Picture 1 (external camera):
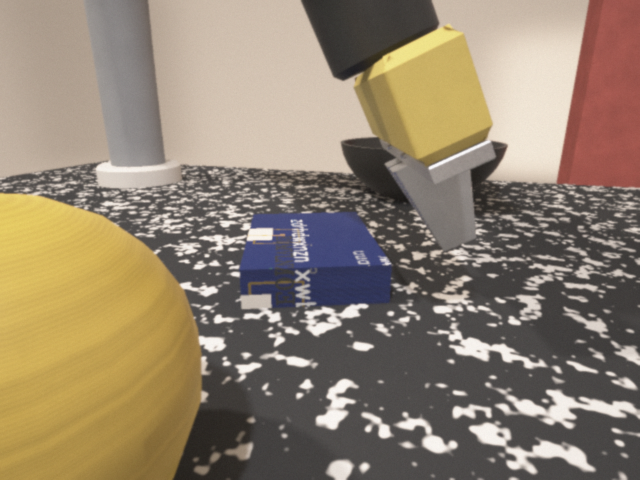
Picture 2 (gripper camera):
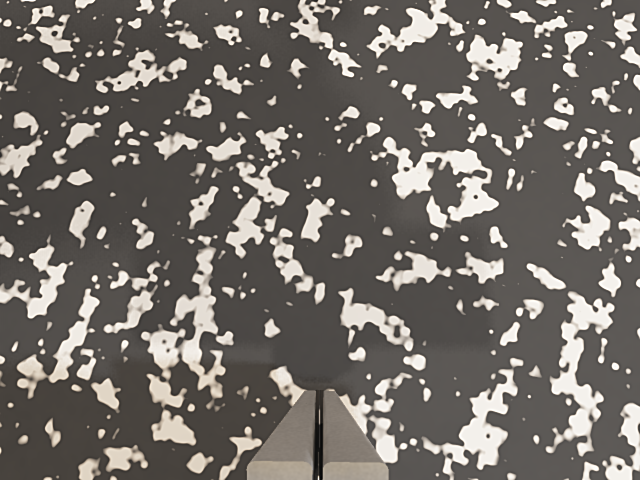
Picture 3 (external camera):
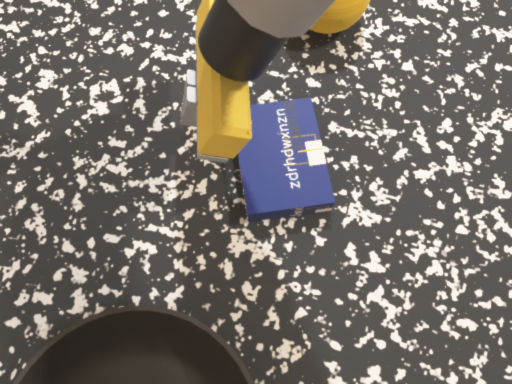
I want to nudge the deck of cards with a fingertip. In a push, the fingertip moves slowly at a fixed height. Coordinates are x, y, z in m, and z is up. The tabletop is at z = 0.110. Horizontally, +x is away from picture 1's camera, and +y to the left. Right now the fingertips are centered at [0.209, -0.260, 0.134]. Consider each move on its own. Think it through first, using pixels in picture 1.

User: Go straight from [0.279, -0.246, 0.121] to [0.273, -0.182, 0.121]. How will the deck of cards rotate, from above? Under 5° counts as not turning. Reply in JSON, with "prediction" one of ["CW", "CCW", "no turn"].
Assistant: Center of mass: [309, 251]
Path: [398, 226] to [297, 229]
Looking along the push, its line passes 0.036 m right of the center of mass.
Pushing on the right turns it counterclockwise.
Answer: {"prediction": "CCW"}

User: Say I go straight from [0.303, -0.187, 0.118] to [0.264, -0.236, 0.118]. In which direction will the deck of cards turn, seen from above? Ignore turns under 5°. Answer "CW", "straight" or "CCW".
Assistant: Center of mass: [309, 251]
Path: [307, 221] to [386, 238]
Looking along the push, its line passes 0.049 m left of the center of mass.
Pushing on the left turns it clockwise.
Answer: CW

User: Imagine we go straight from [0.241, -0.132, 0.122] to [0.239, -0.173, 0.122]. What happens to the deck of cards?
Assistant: Center of mass: [309, 251]
Path: [202, 244] to [277, 246]
The line of the push goes through the center of mass.
That leaves almost no lever to turn it.
Answer: It slides along with almost no turn.
